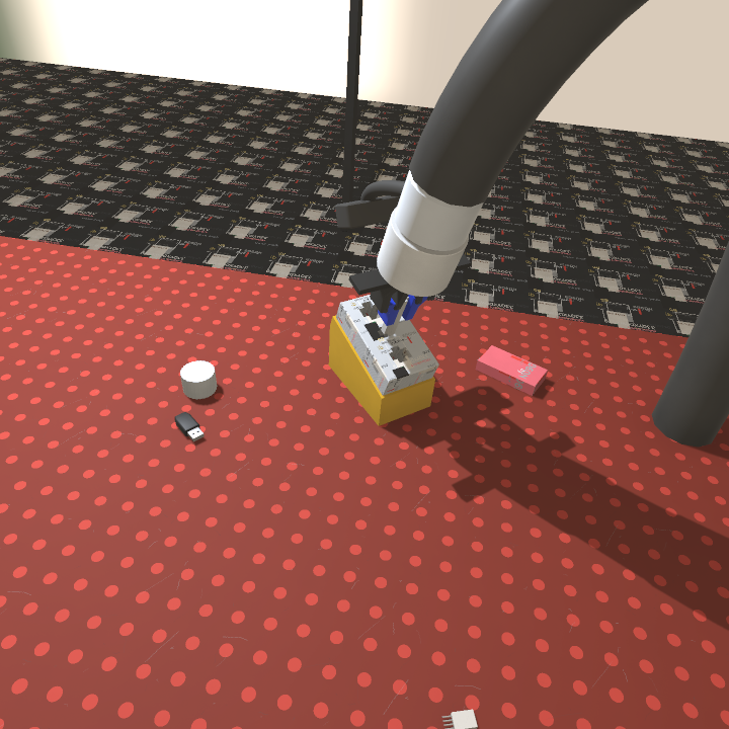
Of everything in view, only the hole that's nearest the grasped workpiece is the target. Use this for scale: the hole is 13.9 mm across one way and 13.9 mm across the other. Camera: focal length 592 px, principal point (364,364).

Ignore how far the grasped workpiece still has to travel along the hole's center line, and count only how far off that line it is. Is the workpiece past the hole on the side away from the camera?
No

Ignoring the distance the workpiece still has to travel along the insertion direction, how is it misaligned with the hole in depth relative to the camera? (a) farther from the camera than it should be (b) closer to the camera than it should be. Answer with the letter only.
b

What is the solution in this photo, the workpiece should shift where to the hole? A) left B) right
A
